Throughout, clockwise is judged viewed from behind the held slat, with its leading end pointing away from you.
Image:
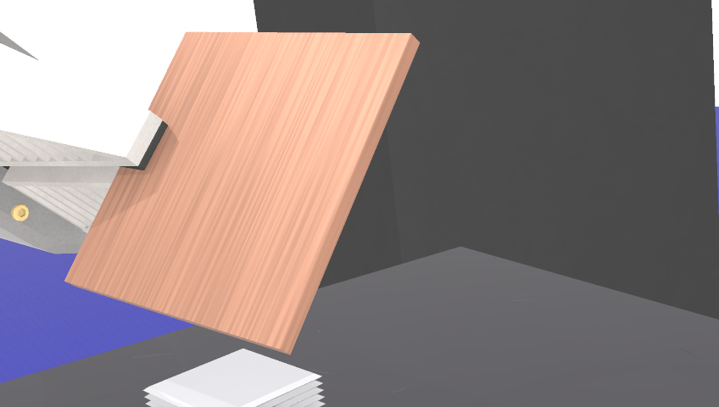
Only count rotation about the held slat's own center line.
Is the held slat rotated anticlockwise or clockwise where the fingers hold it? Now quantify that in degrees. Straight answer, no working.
clockwise, 3°
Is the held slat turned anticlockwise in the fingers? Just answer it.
no
